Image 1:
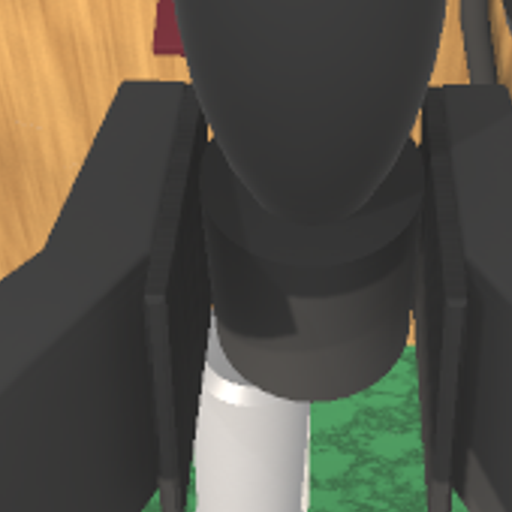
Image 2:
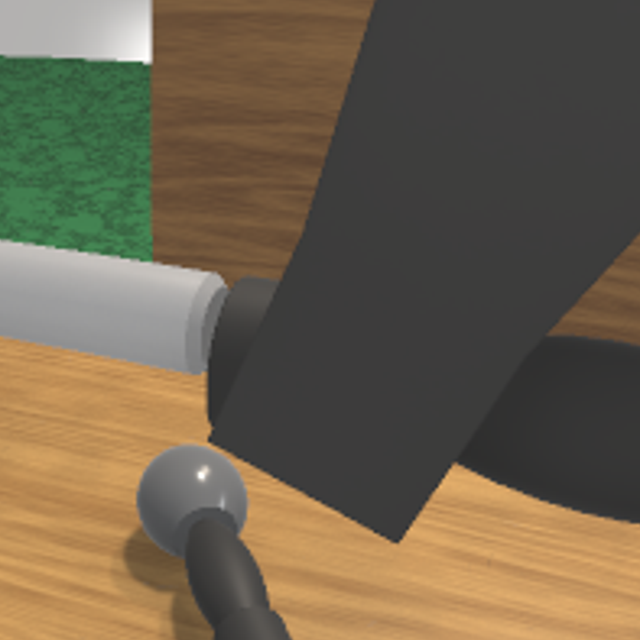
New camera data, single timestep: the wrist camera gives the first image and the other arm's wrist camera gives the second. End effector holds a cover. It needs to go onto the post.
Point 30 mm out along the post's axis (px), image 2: (467, 377)
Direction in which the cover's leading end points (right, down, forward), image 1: [-0.01, 0.58, 0.81]
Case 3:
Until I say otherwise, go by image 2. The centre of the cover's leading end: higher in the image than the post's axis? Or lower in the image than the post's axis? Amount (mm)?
Lower, 3.0 mm
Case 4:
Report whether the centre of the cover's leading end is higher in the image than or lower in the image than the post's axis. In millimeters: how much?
Lower, 3.0 mm
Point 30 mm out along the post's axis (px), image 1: (254, 145)
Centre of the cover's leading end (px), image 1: (313, 318)
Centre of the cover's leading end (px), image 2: (233, 355)
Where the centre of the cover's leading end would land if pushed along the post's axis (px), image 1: (311, 342)
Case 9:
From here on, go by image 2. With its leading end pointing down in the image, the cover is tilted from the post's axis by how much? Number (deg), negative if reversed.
1
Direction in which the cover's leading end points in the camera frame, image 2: [-0.95, -0.21, 0.24]
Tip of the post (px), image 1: (251, 342)
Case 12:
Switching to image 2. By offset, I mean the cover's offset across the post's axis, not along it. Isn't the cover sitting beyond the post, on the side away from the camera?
No
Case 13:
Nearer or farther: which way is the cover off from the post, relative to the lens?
Nearer
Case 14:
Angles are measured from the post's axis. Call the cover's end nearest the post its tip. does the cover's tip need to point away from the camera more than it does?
yes
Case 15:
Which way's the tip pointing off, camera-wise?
Toward the camera.
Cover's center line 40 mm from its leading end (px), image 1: (310, 13)
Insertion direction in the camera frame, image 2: [-0.93, -0.23, 0.28]
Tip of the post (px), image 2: (217, 326)
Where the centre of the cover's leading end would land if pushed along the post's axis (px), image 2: (197, 348)
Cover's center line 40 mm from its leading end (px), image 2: (589, 424)
